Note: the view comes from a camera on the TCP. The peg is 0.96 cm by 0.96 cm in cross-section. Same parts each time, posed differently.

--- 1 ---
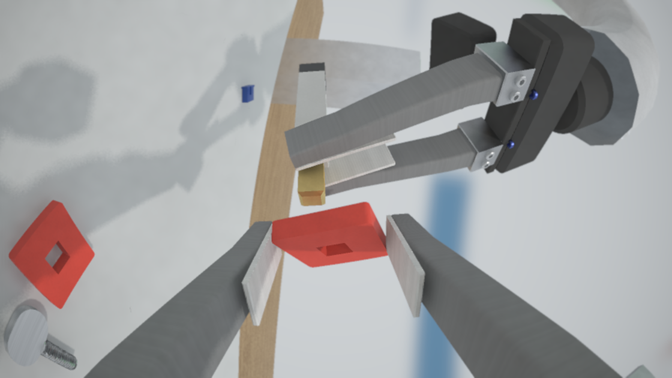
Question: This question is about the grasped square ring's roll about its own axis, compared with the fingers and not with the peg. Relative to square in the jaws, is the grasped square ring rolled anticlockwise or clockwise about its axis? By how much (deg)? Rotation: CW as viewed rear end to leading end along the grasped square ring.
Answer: anticlockwise, 18°
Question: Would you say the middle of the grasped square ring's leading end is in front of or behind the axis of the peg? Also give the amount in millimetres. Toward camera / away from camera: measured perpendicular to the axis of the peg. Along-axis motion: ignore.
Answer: behind, 1.8 mm
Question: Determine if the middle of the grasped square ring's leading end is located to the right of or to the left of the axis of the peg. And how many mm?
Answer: right, 7.6 mm
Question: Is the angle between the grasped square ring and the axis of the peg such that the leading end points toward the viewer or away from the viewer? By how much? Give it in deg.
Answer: toward, 1°
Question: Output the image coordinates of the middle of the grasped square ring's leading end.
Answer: (334, 231)
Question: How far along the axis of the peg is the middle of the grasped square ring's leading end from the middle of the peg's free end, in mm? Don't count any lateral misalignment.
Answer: 11.4 mm

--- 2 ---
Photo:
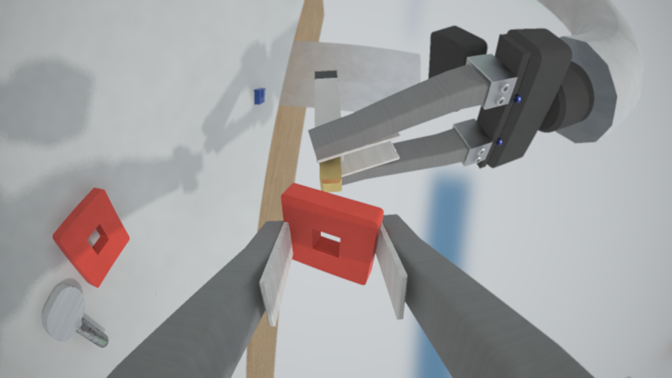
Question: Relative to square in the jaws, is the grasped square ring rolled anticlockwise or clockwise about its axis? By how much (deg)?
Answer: clockwise, 5°
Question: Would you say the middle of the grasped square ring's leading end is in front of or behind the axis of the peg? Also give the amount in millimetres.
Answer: in front, 11.8 mm
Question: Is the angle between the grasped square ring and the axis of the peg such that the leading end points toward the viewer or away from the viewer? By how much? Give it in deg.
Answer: away, 22°
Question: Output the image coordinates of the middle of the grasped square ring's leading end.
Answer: (334, 230)
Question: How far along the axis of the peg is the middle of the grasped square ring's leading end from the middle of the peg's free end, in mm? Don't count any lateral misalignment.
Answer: 26.0 mm

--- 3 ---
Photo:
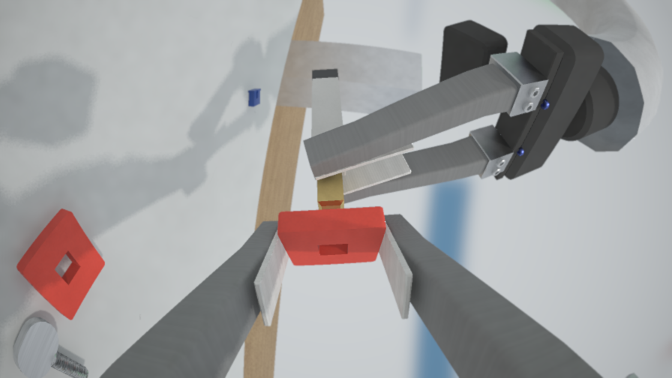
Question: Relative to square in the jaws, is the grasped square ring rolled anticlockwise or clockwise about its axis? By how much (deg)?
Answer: 0°
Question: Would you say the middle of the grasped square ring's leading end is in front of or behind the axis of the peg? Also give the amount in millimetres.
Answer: 0.0 mm
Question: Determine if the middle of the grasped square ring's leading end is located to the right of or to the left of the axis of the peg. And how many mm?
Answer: 0.0 mm
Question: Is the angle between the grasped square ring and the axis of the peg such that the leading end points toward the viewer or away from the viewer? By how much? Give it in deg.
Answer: 0°
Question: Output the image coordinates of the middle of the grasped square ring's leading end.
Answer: (332, 231)
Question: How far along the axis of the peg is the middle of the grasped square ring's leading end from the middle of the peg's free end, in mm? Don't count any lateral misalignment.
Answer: 8.4 mm

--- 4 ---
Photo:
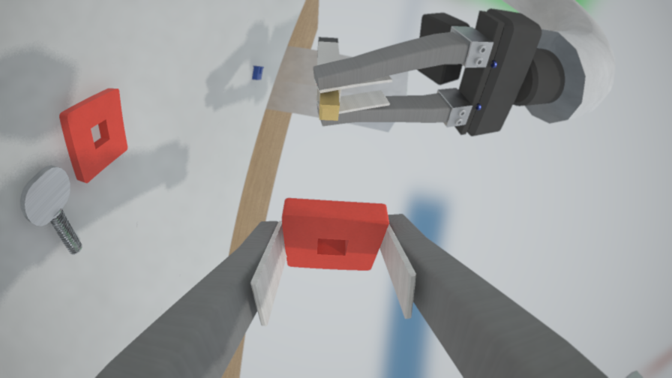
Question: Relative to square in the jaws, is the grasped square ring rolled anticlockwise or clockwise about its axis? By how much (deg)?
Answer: clockwise, 7°
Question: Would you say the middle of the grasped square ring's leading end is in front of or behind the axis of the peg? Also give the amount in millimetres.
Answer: behind, 2.6 mm
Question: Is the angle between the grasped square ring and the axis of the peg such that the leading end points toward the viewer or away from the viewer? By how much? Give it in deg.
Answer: away, 8°
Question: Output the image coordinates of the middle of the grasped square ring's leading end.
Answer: (332, 230)
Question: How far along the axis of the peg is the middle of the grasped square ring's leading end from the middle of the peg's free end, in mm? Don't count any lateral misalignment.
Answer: 61.6 mm
